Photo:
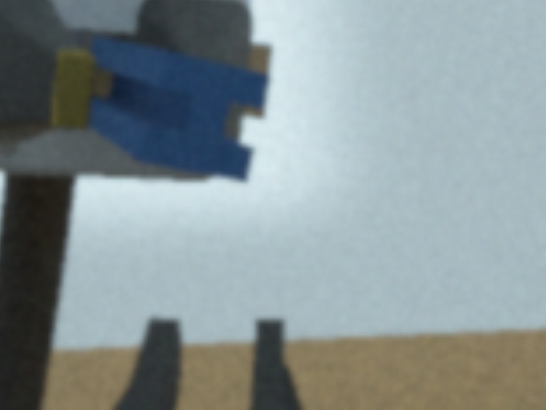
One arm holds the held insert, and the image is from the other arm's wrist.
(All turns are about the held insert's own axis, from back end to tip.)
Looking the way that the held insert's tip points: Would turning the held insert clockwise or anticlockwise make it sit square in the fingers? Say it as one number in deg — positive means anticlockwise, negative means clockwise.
-7.6
